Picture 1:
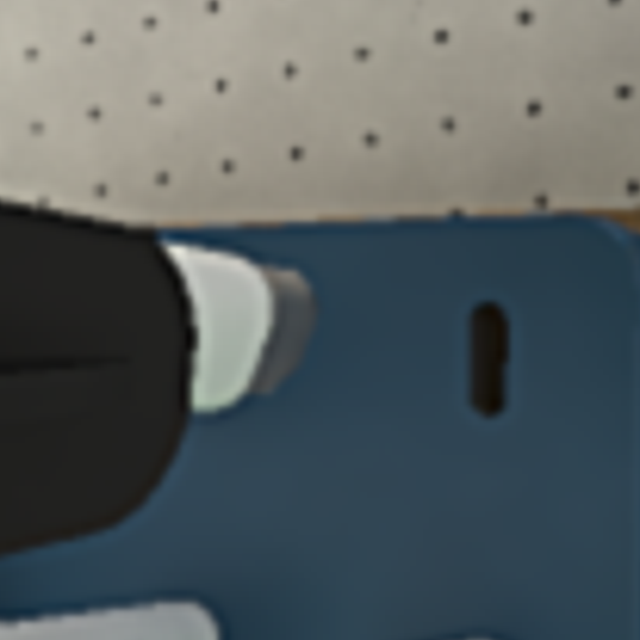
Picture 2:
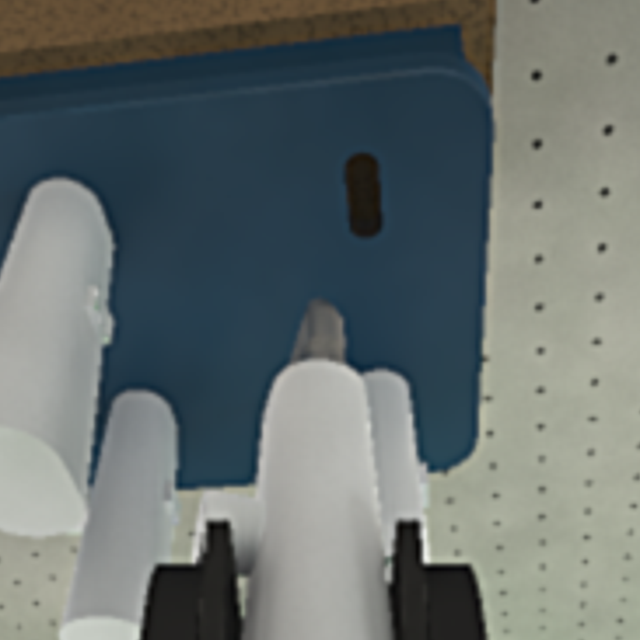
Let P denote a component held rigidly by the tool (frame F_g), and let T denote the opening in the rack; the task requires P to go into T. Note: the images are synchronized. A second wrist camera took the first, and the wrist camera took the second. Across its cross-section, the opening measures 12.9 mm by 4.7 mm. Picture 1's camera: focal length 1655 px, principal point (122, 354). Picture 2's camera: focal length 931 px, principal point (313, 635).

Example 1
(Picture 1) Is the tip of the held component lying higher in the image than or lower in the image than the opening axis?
higher
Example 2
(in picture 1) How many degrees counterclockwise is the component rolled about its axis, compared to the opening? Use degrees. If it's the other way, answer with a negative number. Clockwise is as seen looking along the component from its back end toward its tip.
-22
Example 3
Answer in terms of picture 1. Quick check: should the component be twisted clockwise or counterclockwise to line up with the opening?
counterclockwise
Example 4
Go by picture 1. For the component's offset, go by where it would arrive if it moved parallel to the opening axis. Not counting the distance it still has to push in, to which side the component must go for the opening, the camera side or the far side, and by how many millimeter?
To the camera side, 6.1 mm.
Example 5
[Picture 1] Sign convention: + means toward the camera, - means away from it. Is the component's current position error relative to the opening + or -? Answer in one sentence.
The error is -.
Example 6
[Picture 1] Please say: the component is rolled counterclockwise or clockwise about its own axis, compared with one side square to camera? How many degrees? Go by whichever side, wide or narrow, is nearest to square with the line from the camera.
21° clockwise
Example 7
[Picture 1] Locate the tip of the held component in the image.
(298, 333)
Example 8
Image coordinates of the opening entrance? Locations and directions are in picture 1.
(488, 359)
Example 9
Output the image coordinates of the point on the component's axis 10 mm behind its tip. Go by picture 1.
(240, 332)
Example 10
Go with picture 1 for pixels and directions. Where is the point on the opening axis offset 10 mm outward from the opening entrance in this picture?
(444, 361)
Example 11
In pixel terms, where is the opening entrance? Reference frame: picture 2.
(363, 197)
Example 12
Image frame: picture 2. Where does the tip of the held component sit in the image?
(313, 325)
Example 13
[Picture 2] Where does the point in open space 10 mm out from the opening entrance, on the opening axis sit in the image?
(365, 244)
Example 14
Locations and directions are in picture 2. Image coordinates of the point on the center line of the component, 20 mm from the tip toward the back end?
(313, 450)
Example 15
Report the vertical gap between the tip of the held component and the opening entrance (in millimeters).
28.4
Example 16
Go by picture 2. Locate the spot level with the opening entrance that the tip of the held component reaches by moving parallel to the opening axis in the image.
(315, 180)
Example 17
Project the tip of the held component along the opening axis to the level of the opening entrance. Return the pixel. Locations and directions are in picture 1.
(436, 330)
